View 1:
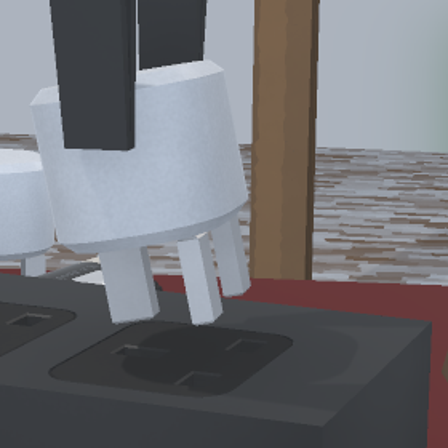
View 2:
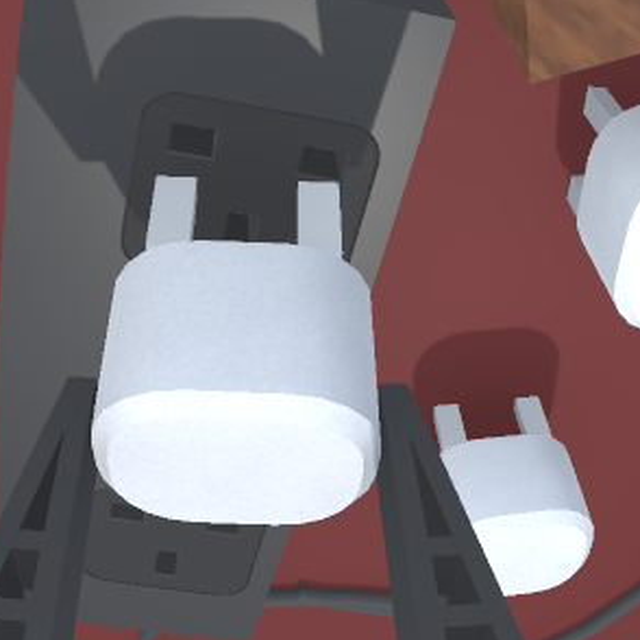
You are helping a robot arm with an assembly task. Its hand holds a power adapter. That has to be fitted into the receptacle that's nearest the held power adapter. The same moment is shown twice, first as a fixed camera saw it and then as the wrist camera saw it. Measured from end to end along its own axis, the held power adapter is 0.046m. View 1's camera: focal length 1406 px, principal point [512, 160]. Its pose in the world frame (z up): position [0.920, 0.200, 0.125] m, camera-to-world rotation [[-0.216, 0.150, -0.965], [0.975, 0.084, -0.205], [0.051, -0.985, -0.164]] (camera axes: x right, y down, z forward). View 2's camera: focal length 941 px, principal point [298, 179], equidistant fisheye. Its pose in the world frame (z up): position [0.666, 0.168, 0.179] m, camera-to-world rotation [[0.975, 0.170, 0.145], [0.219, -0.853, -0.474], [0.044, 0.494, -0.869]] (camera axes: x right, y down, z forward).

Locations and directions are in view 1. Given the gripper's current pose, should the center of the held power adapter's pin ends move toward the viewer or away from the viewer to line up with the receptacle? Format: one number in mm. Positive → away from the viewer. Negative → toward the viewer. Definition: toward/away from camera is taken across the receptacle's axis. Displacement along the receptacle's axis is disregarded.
-0.2

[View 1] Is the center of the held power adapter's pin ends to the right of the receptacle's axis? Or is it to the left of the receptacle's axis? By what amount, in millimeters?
0.4 mm left

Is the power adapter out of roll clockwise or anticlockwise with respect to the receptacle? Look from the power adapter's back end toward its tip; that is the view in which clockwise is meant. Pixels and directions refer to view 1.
Anticlockwise

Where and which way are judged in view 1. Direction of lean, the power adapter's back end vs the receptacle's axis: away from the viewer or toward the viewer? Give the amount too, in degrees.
5° away

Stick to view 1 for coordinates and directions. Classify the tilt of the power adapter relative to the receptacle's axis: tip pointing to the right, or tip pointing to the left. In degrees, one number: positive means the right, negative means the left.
11
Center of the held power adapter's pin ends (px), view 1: [174, 313]
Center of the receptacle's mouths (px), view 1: [176, 356]
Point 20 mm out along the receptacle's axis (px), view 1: [178, 253]
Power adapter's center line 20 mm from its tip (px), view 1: [154, 210]
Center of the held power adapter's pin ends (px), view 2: [246, 230]
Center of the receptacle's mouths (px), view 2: [246, 201]
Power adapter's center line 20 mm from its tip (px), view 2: [241, 325]
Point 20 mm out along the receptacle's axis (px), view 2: [246, 268]
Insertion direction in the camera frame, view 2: [-0.04, -0.49, 0.87]
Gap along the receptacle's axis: 8.3 mm
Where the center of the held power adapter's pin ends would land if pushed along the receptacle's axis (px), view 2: [246, 203]
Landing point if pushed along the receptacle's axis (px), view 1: [174, 355]

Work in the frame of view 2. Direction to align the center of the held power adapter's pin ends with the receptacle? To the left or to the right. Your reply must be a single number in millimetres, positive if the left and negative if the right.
-0.1
